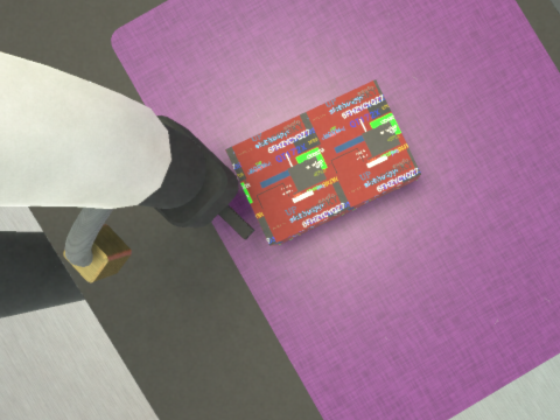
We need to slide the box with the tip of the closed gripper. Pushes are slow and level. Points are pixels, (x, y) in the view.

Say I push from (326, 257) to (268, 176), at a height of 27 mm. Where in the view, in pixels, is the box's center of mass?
(325, 165)

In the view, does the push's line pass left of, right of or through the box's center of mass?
Left of it

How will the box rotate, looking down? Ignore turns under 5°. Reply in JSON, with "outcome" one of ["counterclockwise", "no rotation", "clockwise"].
{"outcome": "clockwise"}
